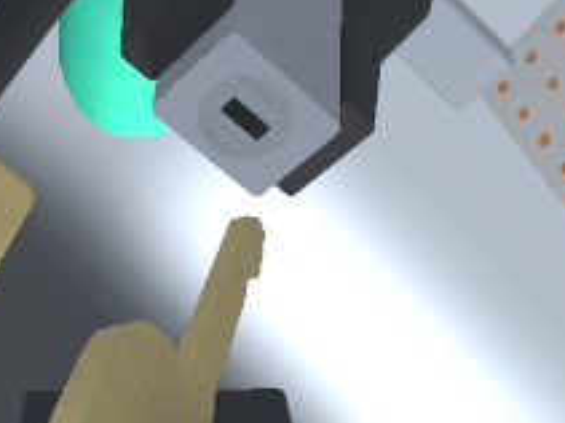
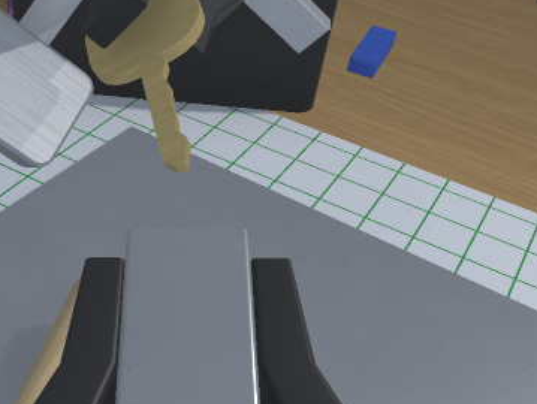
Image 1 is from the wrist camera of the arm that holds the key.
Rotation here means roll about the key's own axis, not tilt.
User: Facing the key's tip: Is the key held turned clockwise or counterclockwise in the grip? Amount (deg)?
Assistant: clockwise, 22 deg
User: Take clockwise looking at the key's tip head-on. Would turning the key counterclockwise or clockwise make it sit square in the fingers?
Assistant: counterclockwise
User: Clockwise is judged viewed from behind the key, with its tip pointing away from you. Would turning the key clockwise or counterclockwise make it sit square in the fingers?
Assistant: clockwise
